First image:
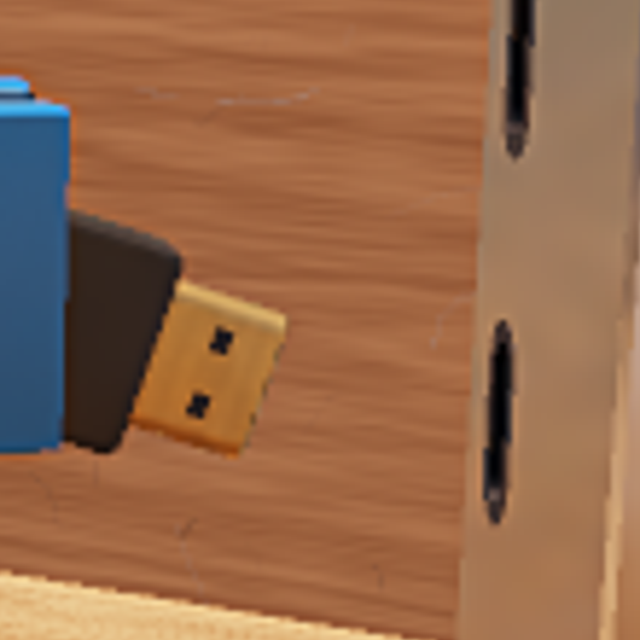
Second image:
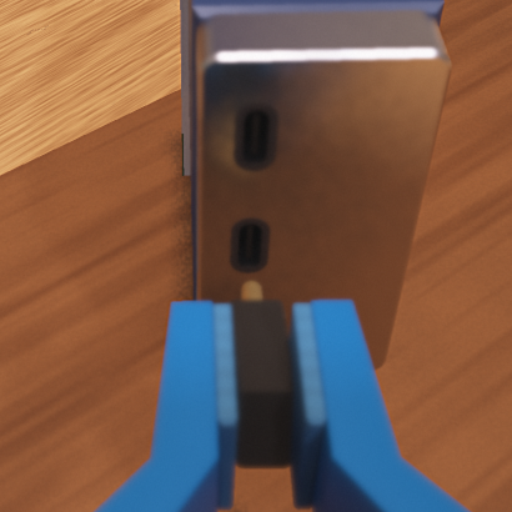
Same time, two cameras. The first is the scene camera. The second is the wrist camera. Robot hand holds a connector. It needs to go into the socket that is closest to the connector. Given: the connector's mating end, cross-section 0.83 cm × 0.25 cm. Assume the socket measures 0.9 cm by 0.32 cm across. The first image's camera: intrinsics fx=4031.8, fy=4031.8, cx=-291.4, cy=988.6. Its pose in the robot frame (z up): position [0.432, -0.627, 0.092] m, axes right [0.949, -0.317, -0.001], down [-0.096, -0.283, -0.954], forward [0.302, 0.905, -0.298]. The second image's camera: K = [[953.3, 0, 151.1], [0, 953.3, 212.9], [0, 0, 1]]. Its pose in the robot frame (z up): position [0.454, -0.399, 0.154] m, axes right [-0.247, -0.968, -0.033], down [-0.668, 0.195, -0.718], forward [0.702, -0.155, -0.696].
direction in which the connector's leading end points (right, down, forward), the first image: [0.95, 0.28, 0.13]
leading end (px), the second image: (250, 307)
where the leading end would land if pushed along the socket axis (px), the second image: (245, 236)
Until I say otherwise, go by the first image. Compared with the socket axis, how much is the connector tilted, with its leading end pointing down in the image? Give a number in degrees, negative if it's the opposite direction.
18
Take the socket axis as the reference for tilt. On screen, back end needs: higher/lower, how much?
Lower, 18°
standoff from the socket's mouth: 13 mm
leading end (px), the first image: (263, 388)
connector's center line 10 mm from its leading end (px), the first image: (91, 333)
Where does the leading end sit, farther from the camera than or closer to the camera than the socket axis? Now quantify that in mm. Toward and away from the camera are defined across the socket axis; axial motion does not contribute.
0 mm
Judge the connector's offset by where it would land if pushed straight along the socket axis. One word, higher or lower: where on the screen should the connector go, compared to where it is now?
lower
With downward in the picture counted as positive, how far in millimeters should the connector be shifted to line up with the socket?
+2 mm
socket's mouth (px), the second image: (249, 246)
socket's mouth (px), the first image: (499, 422)
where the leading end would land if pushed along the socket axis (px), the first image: (498, 386)
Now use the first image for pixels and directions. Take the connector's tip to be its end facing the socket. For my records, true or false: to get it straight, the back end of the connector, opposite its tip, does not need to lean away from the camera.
False
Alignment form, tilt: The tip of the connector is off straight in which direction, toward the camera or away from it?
The tip is off straight by 2° away from the camera.
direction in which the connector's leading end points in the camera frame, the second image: [0.04, -0.44, 0.90]
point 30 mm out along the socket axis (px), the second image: (264, 427)
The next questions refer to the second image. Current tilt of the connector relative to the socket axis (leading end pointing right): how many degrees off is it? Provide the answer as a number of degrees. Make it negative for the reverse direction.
-1
